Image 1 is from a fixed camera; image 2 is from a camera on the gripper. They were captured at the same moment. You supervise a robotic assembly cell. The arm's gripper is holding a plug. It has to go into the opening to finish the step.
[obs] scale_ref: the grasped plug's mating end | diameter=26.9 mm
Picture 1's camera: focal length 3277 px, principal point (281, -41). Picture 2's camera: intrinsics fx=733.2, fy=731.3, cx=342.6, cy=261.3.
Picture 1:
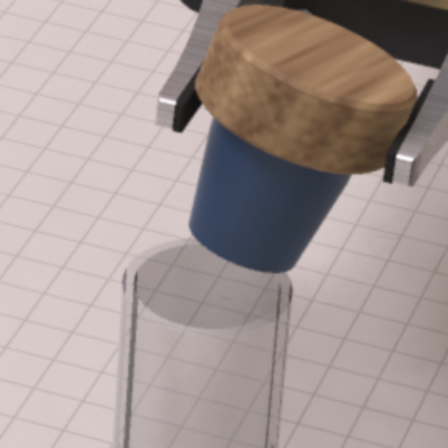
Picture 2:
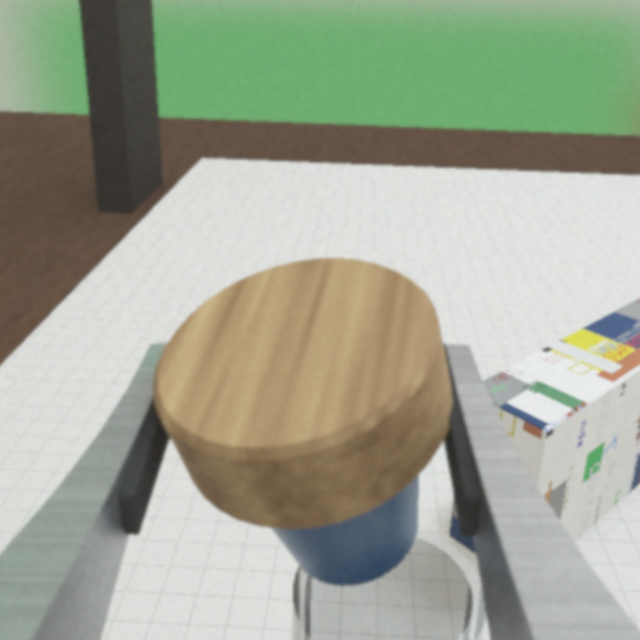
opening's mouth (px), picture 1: (207, 285)
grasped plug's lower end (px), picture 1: (242, 242)
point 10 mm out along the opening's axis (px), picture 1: (210, 240)
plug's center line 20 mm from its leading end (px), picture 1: (282, 146)
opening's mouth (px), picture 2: (388, 589)
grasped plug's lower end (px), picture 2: (353, 524)
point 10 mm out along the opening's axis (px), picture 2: (392, 540)
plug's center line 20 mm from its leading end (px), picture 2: (325, 439)
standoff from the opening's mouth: 12.0 mm
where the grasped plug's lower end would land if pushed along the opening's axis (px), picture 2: (350, 583)
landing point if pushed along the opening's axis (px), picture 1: (238, 296)

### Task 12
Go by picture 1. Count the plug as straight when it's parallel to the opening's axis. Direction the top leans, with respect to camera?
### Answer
Away from the camera.

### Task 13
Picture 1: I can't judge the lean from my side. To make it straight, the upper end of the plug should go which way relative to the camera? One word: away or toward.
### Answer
toward

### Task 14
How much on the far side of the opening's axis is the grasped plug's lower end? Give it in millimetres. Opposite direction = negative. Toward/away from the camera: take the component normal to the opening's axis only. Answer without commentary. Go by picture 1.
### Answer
-2.7

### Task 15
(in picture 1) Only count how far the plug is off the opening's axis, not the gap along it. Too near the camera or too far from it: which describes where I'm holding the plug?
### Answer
Too near the camera.

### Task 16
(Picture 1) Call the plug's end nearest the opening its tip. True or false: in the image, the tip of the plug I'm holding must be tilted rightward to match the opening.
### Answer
True
